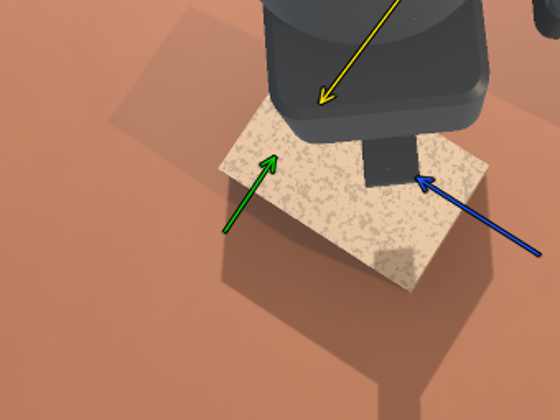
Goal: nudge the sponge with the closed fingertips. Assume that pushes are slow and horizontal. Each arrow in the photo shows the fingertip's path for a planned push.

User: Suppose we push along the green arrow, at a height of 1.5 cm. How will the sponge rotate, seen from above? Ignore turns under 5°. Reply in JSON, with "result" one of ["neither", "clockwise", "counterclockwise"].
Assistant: {"result": "clockwise"}
